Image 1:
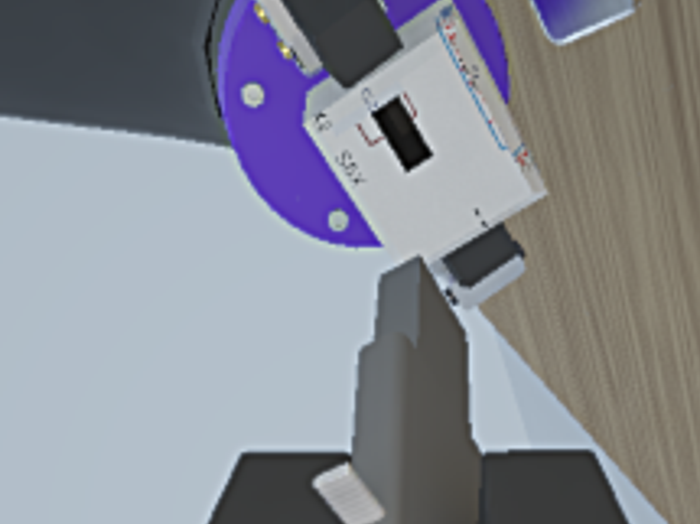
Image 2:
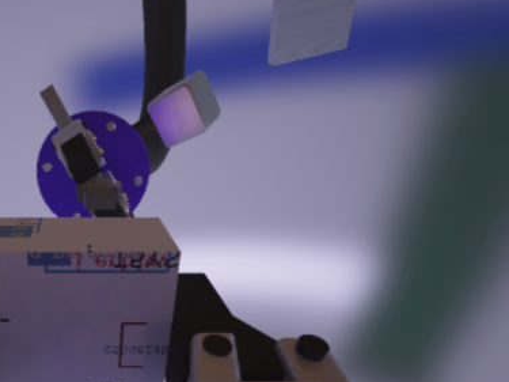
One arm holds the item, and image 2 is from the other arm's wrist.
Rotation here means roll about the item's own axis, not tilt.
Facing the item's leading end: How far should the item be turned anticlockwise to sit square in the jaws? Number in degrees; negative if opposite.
+29
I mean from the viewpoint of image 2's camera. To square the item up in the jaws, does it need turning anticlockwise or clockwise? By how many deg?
29 degrees anticlockwise
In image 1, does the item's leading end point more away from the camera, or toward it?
Away
